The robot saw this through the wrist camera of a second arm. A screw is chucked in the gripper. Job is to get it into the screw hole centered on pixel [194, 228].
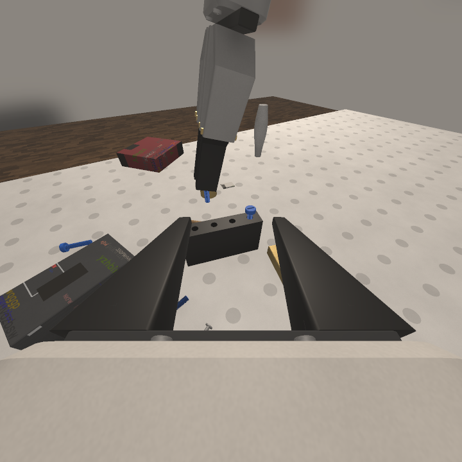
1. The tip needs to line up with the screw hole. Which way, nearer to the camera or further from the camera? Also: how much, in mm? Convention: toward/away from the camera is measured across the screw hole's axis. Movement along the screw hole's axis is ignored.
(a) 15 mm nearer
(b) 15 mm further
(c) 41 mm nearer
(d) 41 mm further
c
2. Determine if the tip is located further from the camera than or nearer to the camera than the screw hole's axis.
further
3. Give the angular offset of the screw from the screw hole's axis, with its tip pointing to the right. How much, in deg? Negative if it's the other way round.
0
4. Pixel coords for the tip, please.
(207, 201)
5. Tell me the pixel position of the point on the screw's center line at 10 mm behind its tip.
(206, 194)
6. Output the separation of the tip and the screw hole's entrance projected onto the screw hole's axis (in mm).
3
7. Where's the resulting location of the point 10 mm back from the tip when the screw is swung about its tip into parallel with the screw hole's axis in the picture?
(206, 194)
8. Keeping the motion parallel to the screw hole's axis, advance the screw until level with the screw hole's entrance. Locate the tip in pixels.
(207, 203)
